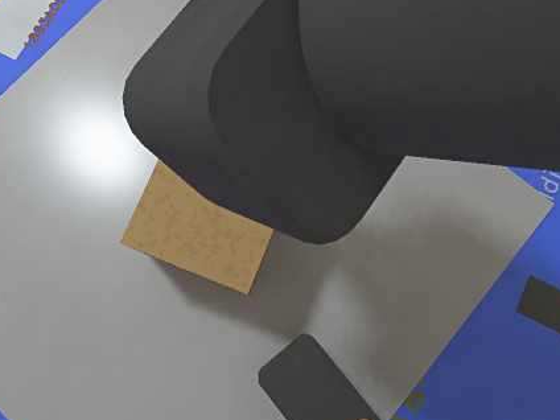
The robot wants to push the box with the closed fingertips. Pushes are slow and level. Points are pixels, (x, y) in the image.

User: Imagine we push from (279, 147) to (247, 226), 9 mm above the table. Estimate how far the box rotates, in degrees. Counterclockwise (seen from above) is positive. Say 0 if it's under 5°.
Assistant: -38
